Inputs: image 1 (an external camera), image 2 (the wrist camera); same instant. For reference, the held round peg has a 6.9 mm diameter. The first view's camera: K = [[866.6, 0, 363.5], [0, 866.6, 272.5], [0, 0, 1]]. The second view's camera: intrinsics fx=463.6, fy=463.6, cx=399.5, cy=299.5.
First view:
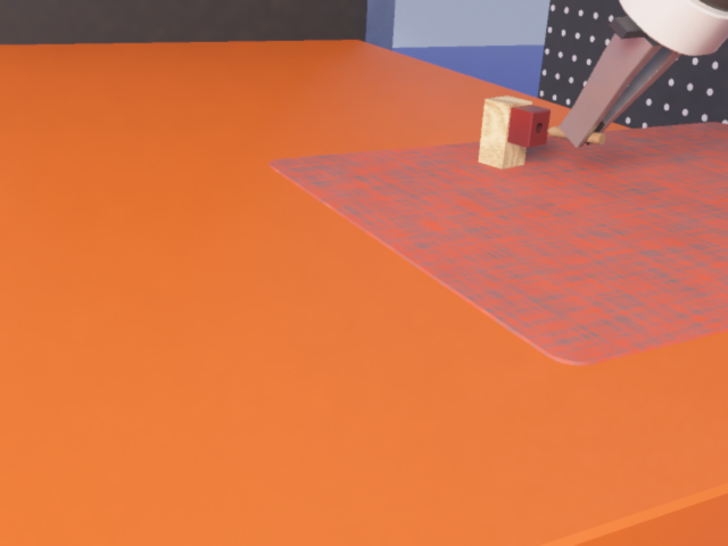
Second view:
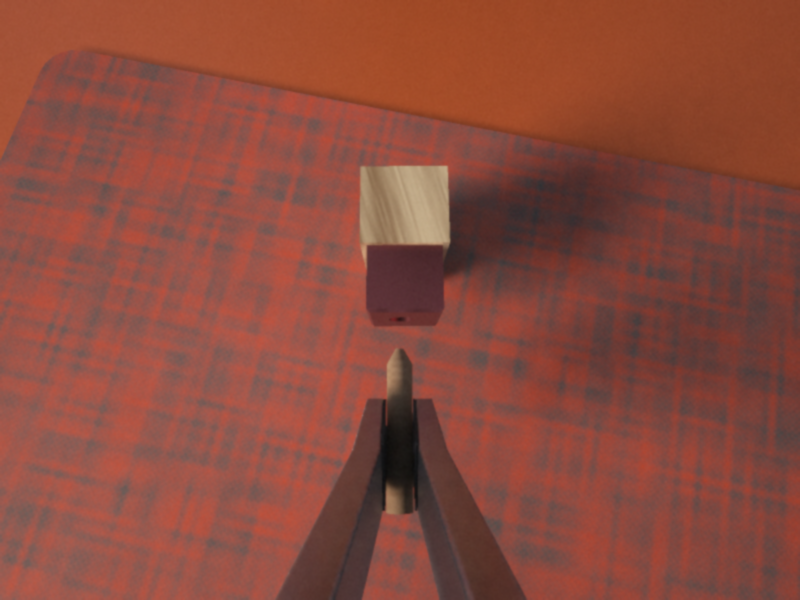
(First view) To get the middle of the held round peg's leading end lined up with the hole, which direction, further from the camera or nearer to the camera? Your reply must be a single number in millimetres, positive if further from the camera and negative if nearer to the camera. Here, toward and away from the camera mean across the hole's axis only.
1

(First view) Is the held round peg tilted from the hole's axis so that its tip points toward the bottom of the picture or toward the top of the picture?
down

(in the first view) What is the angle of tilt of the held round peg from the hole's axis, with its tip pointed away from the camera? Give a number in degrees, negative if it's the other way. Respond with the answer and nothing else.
1
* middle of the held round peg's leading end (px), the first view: (548, 130)
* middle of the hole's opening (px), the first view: (539, 127)
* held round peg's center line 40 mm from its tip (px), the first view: (600, 138)
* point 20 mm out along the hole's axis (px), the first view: (563, 134)
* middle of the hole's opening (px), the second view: (401, 319)
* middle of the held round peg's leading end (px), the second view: (399, 349)
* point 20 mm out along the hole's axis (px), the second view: (402, 392)
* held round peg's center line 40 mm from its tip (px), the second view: (399, 506)
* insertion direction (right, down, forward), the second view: [-0.01, -0.98, 0.22]
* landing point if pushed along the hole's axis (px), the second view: (399, 319)
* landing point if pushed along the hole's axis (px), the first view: (538, 128)

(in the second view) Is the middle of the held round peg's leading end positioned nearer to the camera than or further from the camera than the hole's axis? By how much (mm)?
0 mm
